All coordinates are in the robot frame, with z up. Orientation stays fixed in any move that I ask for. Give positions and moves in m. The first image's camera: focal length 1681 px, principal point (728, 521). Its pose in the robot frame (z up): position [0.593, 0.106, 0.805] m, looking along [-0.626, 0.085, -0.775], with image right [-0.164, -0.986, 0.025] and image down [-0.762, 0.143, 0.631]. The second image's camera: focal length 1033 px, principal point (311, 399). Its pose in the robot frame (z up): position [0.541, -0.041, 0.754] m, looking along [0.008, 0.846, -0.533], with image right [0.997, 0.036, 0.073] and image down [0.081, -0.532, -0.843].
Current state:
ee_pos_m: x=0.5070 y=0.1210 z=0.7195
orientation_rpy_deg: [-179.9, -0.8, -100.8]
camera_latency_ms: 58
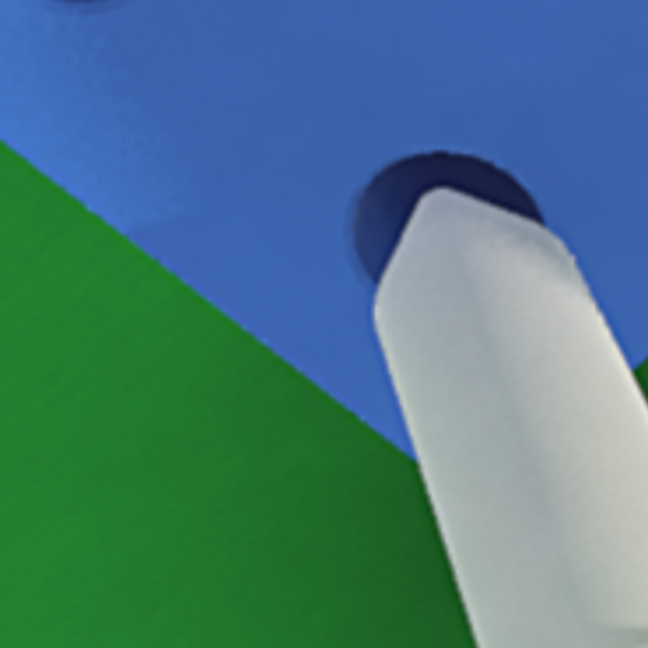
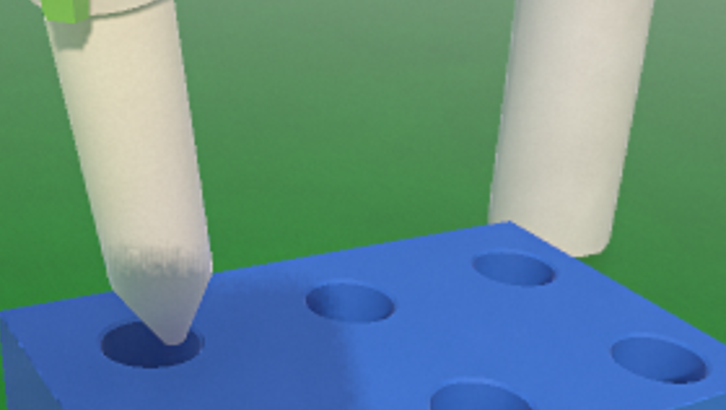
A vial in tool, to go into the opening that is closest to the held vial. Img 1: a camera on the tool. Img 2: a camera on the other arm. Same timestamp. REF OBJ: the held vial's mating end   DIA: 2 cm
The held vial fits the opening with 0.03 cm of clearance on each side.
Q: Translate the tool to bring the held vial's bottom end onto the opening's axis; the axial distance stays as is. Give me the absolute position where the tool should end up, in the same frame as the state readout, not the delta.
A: x=0.5022 y=0.1216 z=0.7195
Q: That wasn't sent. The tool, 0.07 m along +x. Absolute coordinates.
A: x=0.5770 y=0.1210 z=0.7195
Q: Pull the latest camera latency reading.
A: 58 ms
